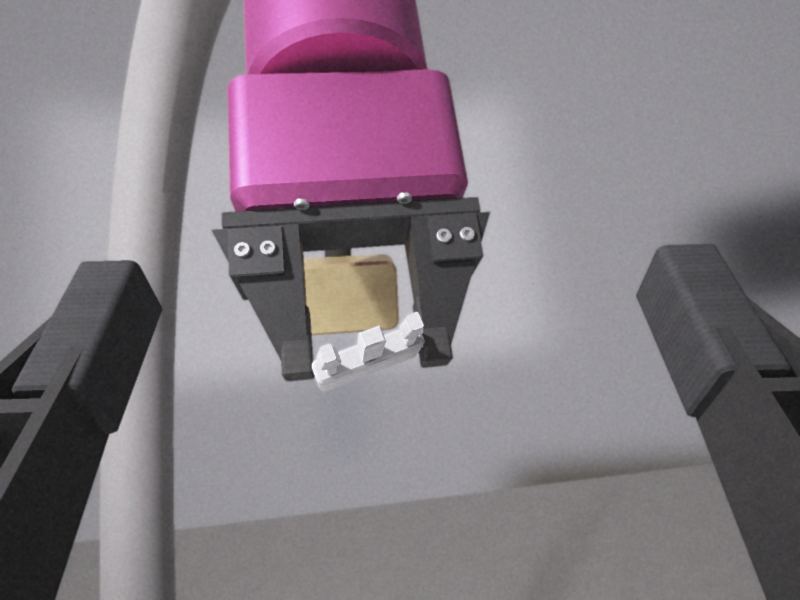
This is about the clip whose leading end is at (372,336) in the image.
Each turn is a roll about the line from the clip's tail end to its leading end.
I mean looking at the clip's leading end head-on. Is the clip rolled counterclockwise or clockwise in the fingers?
Counterclockwise

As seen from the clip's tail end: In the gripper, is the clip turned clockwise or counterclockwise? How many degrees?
Clockwise, 15°

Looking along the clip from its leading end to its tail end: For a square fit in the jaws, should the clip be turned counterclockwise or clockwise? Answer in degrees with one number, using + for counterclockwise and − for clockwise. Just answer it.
-15
